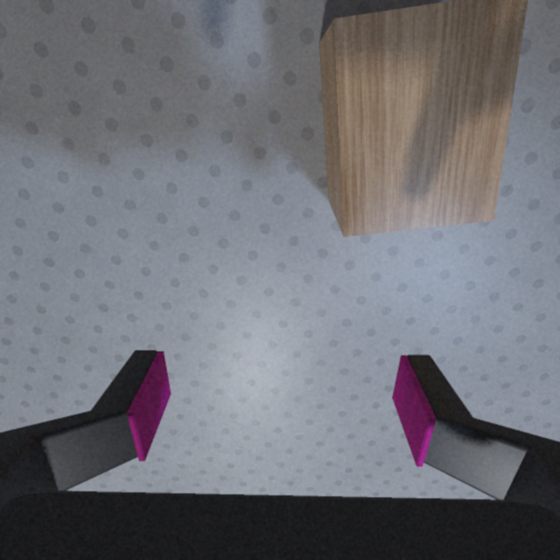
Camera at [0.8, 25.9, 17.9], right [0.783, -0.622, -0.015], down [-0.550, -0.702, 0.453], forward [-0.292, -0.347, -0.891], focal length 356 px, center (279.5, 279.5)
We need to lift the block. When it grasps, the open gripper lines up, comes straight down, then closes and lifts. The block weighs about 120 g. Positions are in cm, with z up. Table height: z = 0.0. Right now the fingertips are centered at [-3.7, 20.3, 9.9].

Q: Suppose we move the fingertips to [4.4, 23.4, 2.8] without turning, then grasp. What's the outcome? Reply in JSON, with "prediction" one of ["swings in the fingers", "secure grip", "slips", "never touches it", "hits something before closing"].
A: {"prediction": "secure grip"}

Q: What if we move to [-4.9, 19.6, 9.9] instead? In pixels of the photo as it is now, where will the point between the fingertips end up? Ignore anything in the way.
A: [266, 406]

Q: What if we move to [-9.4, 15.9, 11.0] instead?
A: [233, 547]
